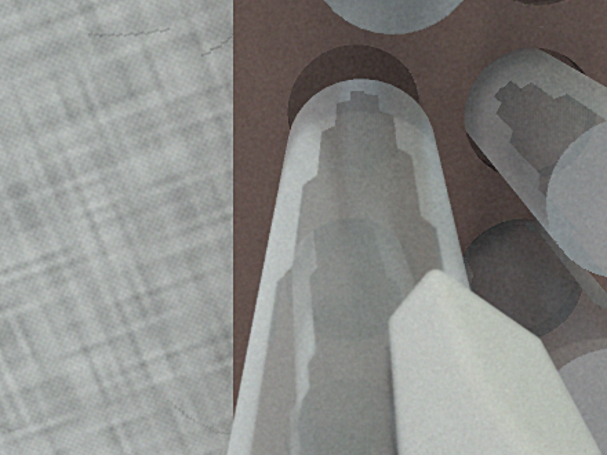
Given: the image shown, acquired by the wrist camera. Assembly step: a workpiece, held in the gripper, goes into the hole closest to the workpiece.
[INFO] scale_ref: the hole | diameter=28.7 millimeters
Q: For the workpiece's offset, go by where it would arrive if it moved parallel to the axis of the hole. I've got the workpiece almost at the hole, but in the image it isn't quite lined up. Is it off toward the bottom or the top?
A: top

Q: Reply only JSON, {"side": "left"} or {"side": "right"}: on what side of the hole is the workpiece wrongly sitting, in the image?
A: {"side": "left"}

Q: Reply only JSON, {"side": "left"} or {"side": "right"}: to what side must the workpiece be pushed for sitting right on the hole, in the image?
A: {"side": "right"}

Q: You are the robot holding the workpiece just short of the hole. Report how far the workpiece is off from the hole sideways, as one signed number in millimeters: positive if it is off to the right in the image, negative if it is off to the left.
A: -1.8 mm

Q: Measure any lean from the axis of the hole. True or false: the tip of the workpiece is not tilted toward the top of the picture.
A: False

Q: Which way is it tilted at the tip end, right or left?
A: right

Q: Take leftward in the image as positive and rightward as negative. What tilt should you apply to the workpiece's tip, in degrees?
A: 4°
